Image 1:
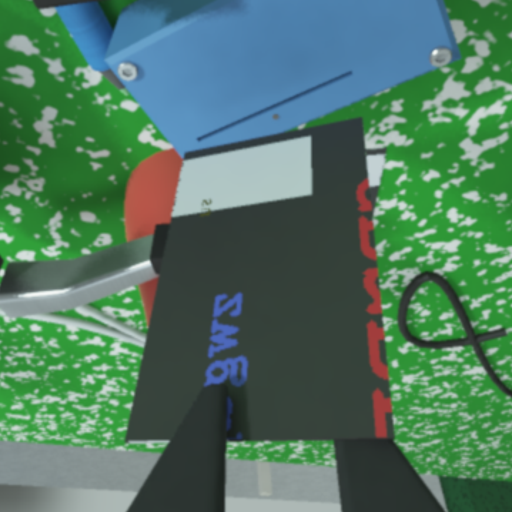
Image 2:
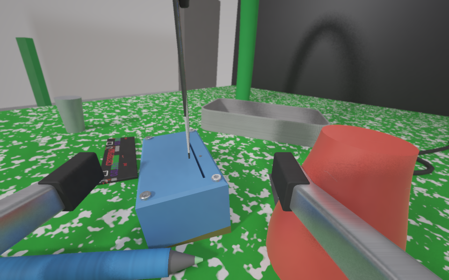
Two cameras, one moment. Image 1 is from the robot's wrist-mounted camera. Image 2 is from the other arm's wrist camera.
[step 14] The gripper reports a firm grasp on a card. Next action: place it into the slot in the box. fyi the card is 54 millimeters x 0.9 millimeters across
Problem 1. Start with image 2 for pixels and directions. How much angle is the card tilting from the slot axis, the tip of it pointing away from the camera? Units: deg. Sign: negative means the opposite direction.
+6
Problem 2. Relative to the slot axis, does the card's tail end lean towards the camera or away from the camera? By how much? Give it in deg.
towards, 6°
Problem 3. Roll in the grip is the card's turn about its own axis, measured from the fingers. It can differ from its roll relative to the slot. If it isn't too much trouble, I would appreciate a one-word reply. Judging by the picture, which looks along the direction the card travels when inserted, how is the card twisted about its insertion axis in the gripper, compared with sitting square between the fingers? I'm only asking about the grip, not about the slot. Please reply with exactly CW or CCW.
CCW
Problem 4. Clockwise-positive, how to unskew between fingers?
+15°
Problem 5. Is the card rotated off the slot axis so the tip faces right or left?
left
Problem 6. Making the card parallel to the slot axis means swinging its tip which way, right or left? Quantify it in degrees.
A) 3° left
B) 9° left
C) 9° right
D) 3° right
D
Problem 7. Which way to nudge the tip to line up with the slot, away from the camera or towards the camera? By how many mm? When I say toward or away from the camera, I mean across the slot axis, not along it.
away, 0.2 mm
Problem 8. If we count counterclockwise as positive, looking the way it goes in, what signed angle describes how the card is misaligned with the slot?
-10°
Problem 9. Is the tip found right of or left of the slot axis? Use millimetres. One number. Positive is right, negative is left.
-2.6
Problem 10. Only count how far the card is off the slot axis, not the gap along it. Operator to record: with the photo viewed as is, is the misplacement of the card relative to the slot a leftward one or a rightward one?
Leftward
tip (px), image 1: (269, 135)
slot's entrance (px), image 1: (270, 108)
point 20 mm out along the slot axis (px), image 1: (273, 148)
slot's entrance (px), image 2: (195, 157)
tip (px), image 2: (188, 136)
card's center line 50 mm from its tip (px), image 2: (181, 58)
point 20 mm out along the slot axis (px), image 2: (192, 132)
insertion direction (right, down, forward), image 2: [0.05, 0.90, 0.43]
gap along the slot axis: 17.2 mm
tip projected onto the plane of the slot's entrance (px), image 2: (192, 157)
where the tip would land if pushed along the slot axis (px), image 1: (267, 102)
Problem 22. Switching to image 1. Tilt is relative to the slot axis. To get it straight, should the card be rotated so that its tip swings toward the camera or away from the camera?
Away from the camera
